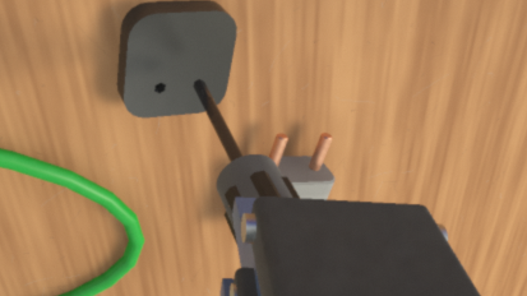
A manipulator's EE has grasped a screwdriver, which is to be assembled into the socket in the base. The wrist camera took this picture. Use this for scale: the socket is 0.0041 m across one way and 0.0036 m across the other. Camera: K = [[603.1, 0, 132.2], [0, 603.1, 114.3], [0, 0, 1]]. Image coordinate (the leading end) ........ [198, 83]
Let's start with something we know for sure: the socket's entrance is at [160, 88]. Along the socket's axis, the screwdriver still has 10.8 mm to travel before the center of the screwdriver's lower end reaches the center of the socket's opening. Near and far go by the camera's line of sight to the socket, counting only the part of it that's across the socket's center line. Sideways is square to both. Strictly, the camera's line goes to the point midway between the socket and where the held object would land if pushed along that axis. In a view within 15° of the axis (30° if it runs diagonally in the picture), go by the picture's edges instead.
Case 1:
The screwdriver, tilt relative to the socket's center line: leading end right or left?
right
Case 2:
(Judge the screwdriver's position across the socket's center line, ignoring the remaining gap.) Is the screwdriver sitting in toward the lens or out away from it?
in
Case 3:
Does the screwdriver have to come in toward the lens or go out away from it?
out
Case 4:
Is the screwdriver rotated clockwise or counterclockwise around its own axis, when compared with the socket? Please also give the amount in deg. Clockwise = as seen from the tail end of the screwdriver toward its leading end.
Can't tell exactly from this view: probably between 24° clockwise and 8° counterclockwise. A closer look or another angle would help.
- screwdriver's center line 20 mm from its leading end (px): [218, 122]
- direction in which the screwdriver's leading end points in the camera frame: [-0.18, -0.57, 0.80]
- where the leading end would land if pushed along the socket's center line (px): [186, 66]
